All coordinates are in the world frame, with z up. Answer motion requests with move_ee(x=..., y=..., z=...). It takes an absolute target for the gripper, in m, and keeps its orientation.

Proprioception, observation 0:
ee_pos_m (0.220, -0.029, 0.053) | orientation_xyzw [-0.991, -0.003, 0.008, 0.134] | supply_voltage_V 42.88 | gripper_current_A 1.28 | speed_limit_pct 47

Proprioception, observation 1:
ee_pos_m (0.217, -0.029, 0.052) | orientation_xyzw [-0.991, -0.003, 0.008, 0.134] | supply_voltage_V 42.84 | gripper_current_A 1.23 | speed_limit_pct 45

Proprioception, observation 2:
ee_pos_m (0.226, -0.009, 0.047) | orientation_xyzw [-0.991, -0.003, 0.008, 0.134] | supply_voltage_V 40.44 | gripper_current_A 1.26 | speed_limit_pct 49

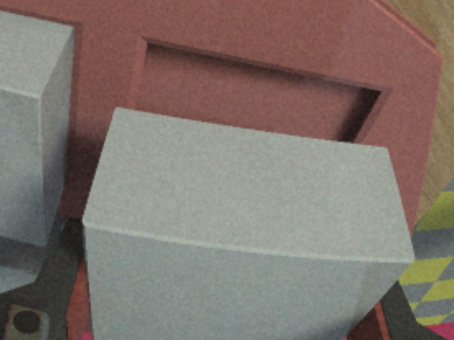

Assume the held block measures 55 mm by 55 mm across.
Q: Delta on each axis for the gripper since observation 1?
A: (0.009, 0.020, -0.005)
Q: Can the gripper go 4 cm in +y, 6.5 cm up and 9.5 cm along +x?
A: move_ee(x=0.321, y=0.031, z=0.112)
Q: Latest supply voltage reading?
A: 40.44 V
